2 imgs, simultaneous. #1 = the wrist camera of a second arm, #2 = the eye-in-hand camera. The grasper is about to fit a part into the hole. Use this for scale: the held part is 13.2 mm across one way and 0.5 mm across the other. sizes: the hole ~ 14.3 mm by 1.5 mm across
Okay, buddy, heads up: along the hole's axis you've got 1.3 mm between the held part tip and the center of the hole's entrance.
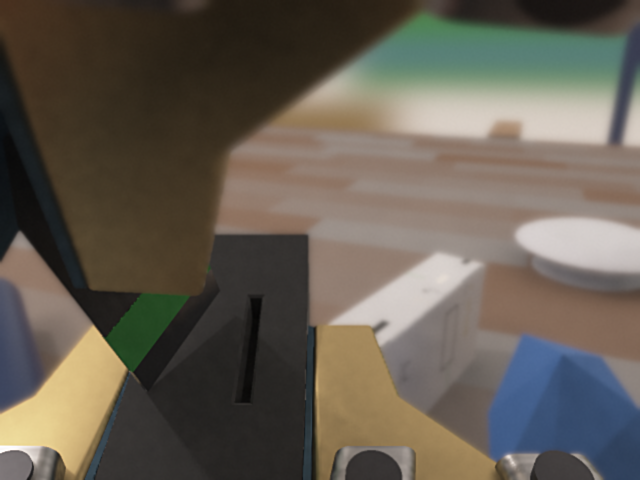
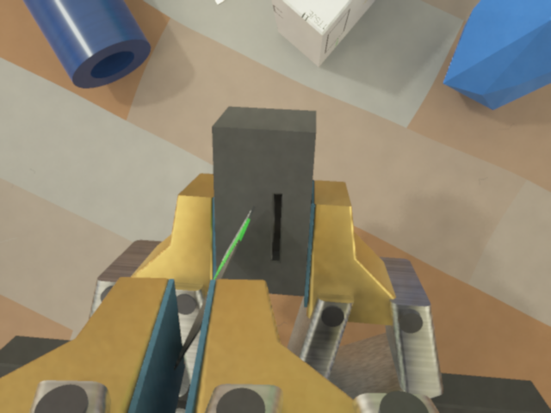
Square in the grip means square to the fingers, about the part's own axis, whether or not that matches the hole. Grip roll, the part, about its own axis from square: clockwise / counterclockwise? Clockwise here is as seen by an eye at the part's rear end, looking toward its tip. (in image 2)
Clockwise

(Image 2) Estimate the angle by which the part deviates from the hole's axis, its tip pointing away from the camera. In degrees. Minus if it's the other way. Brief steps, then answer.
Tip at x=240, y=231
20 mm back along its center line: x=204, y=308
If it were straight, that would be at x=218, y=295
The difference has a component of 17.3 px farther from the camera
At about 5.37 px/mm, that's 17.3 / 5.37 = 3.2 mm
Its rear end leans asin(3.2 / 20) = 9° that way, so its tip points closer to the camera
Answer: -9

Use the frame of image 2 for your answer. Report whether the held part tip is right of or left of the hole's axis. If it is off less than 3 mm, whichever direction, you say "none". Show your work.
Tip at x=240, y=231, hole at x=276, y=229
Gap along the axis ≈ 1.3 mm
Pushed straight in, it lands at x=241, y=227
Its miss has a component of 34.7 px left
Scale that way ≈ 5.28 px/mm
Offset = 34.7 / 5.28 = 6.6 mm
Answer: Left

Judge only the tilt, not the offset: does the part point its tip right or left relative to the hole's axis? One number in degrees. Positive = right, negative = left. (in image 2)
5

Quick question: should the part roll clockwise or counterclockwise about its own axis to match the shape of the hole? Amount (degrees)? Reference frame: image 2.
26 degrees counterclockwise

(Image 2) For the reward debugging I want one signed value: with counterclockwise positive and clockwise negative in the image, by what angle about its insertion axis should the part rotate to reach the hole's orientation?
26°
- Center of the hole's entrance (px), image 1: x=249, y=343
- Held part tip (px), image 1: x=184, y=337
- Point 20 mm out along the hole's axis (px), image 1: x=229, y=189
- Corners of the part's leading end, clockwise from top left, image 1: x=216, y=290, x=219, y=291, x=148, y=391, x=144, y=389
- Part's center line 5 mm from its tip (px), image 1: x=169, y=310
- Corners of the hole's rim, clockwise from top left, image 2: x=273, y=194, x=282, y=194, x=279, y=261, x=271, y=261
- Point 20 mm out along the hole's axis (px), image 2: x=265, y=292
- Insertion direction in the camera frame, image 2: [0.09, -0.42, 0.90]
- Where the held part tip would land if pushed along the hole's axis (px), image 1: x=186, y=345
